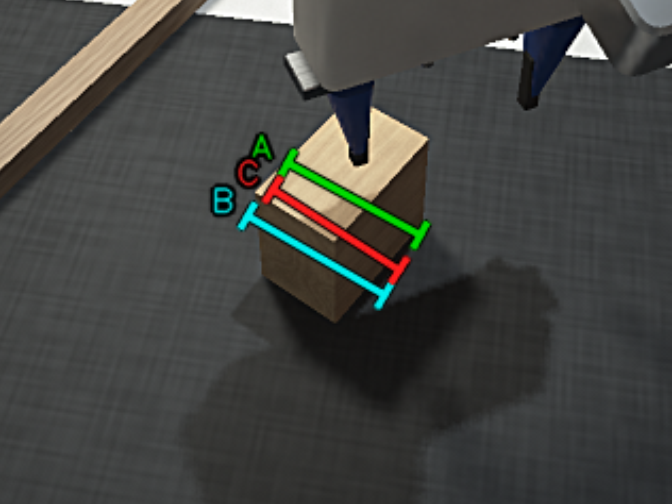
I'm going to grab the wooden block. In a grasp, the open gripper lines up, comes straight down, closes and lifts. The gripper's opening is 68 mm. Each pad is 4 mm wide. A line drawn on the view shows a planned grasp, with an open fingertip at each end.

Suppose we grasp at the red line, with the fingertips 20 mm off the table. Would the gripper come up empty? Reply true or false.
false
